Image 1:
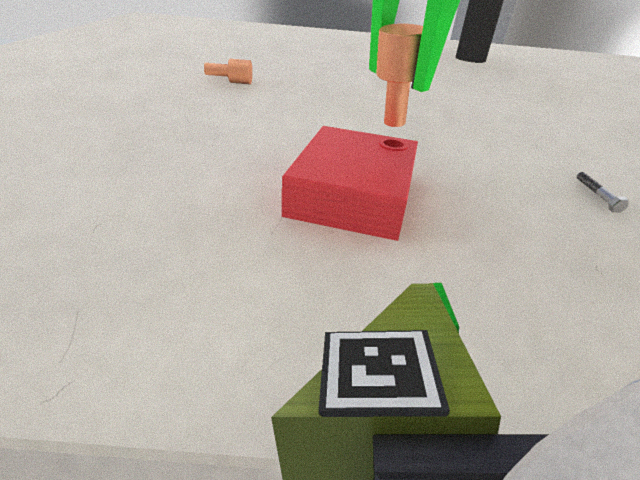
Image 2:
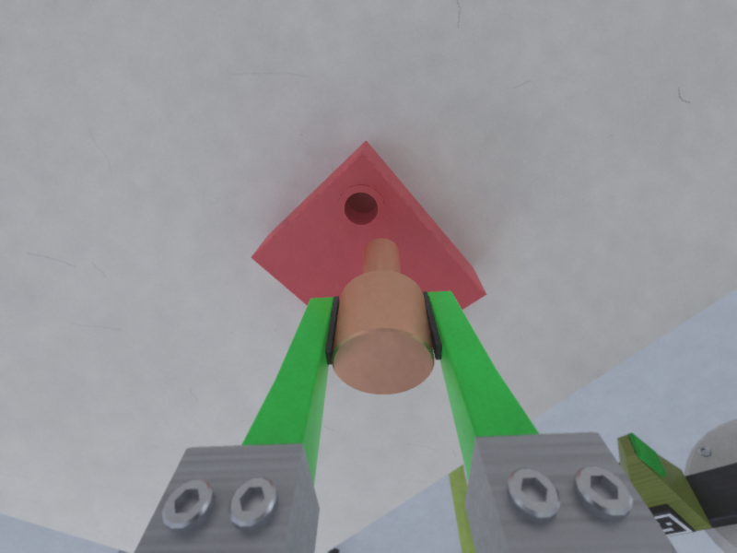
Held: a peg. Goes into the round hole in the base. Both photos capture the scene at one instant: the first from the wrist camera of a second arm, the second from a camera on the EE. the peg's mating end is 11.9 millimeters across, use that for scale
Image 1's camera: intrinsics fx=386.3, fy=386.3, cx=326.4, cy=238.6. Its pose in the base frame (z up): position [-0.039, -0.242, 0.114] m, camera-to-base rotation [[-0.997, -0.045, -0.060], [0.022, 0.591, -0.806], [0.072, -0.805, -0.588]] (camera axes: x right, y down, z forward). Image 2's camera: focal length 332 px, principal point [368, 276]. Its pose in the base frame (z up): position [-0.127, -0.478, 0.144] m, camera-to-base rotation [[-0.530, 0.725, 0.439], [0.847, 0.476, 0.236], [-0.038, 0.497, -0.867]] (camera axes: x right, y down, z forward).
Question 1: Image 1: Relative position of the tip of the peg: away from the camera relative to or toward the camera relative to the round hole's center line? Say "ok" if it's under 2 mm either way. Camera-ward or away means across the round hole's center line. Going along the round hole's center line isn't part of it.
Toward

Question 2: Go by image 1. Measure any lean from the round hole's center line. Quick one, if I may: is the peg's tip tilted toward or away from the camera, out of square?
Away

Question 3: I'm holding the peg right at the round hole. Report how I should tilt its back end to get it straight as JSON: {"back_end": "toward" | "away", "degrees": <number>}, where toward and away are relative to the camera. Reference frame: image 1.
{"back_end": "away", "degrees": 6}

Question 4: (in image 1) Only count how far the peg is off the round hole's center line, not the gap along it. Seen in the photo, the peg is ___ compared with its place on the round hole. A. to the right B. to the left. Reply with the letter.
B

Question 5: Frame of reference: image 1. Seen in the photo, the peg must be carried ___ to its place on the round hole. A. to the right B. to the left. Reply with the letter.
A

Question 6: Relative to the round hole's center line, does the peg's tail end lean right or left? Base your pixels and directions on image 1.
Left

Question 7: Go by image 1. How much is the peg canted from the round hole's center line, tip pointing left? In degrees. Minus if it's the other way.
-4
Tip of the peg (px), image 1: [394, 122]
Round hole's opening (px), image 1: [393, 143]
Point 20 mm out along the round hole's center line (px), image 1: [399, 110]
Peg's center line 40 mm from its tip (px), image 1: [402, 43]
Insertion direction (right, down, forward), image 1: [-0.07, 0.81, 0.59]
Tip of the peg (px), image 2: [381, 253]
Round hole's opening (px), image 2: [361, 209]
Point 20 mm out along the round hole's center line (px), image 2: [357, 229]
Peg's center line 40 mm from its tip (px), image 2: [382, 344]
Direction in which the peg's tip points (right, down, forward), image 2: [0.02, -0.60, 0.80]
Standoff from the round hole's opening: 1.7 cm
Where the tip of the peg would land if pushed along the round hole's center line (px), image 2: [381, 234]
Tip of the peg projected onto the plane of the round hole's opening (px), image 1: [389, 150]

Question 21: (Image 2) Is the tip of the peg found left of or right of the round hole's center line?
Right
